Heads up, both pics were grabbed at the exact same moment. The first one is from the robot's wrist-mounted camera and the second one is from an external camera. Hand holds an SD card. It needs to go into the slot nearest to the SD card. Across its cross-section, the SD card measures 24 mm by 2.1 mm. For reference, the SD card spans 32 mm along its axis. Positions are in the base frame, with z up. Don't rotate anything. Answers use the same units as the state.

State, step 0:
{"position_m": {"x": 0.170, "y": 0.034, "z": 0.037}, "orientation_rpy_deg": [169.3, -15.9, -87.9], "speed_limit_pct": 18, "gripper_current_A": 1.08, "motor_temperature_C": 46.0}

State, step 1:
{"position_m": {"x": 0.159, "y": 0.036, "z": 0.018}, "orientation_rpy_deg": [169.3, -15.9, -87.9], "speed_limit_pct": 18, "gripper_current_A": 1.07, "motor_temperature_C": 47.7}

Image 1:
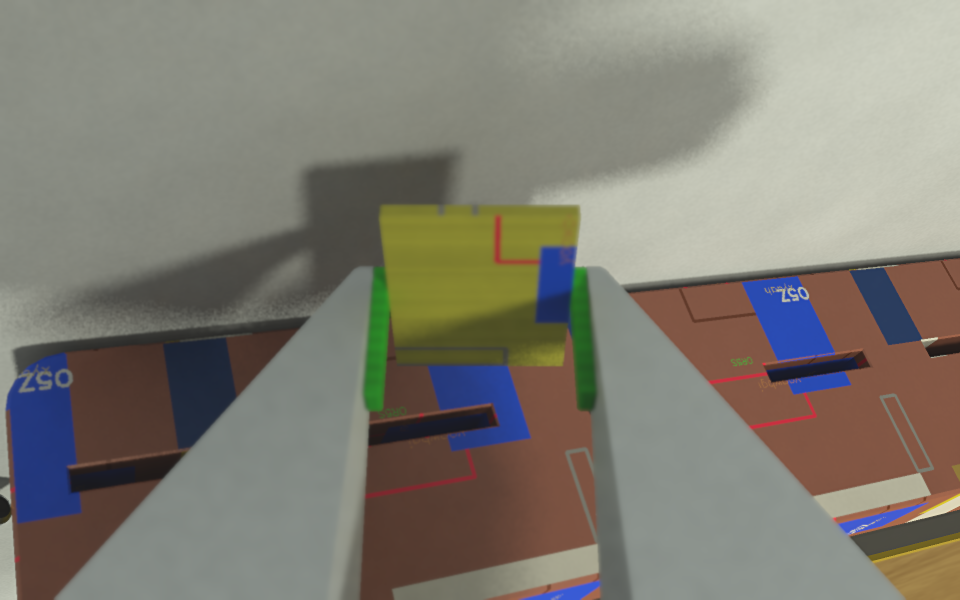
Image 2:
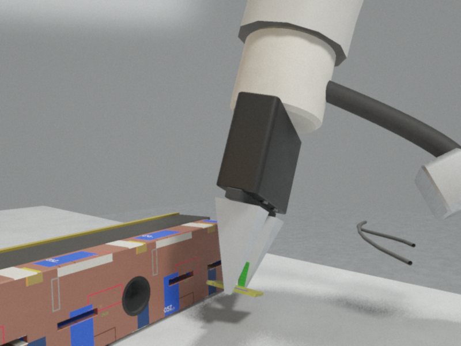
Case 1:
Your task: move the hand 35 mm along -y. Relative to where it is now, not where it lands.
{"x": 0.000, "y": -0.035, "z": 0.000}
